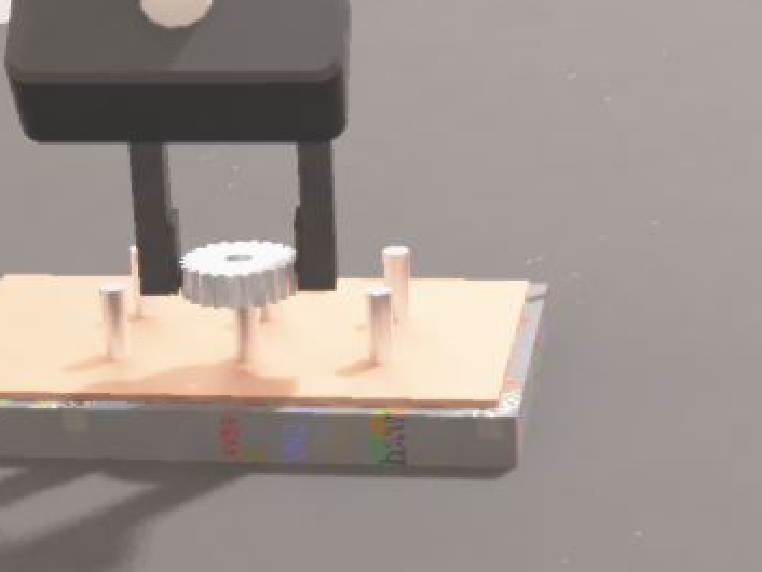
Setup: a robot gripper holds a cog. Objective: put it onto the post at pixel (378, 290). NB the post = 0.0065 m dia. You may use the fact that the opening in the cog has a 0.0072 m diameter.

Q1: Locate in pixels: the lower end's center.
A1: (240, 291)
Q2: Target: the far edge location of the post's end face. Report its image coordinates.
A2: (377, 286)
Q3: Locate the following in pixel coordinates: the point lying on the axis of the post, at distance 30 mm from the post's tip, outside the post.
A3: (374, 170)
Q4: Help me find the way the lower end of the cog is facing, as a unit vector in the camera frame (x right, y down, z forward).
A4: [0.04, 0.94, 0.35]
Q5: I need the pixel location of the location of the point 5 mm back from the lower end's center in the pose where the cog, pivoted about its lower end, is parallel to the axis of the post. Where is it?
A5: (239, 271)
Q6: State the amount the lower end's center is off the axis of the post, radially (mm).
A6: 33.5
